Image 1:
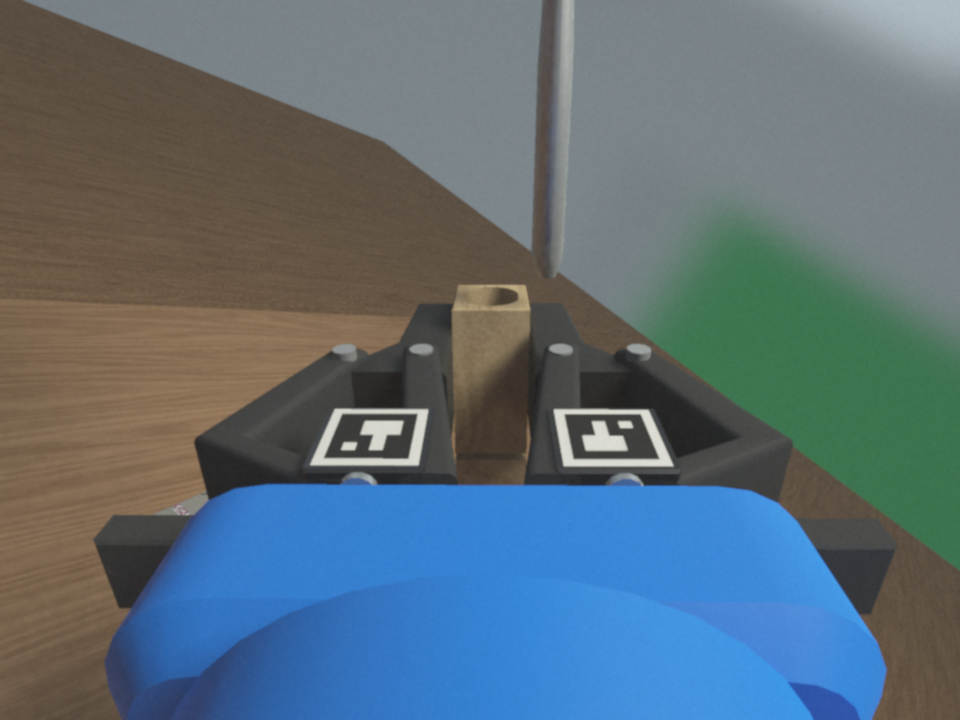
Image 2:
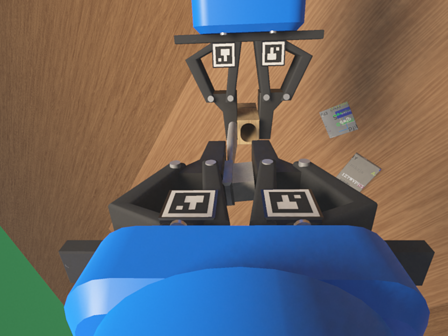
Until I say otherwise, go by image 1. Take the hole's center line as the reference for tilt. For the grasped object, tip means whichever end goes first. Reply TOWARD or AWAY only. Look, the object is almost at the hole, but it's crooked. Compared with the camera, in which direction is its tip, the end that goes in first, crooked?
AWAY
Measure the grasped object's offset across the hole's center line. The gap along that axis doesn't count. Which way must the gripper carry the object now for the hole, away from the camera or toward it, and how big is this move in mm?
Away from the camera, 7.5 mm.
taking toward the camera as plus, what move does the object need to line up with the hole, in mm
-7.5 mm
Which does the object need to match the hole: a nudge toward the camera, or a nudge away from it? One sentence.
It needs a nudge away from the camera.
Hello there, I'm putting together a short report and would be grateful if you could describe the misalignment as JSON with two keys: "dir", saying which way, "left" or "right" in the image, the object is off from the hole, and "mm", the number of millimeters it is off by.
{"dir": "right", "mm": 12.1}
